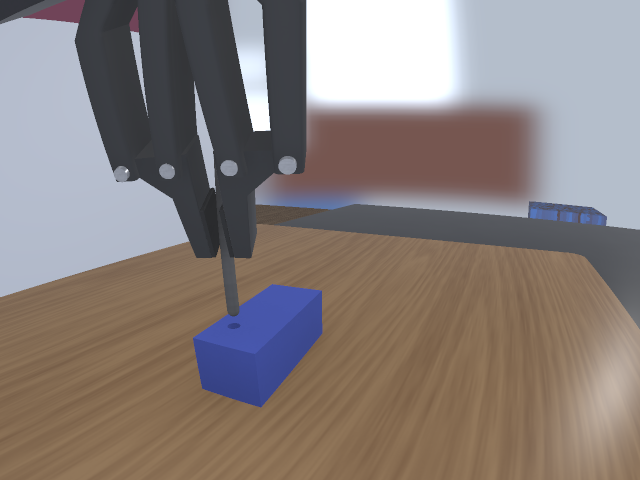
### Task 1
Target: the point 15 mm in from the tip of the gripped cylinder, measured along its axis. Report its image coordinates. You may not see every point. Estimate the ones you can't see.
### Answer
(229, 273)

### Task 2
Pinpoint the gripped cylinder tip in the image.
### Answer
(234, 315)

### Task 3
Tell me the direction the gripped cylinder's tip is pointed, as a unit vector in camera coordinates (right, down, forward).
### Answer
[0.06, 0.99, 0.12]

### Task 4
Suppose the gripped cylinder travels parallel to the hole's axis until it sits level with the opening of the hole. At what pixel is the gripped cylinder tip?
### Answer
(235, 326)

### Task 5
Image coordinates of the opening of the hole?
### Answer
(233, 325)

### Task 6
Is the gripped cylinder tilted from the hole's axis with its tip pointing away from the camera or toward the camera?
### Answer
toward

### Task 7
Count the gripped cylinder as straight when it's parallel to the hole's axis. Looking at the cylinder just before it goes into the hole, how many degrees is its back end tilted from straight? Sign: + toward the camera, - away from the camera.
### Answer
-5.6°

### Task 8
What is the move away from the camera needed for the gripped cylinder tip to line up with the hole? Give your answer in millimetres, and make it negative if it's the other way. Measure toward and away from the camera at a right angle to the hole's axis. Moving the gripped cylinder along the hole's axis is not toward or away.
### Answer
0.2

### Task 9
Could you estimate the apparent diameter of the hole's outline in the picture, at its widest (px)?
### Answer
13 px

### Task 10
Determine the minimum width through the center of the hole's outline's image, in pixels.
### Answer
6 px

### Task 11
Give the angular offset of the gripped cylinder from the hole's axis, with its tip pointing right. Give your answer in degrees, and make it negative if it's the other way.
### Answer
1.1
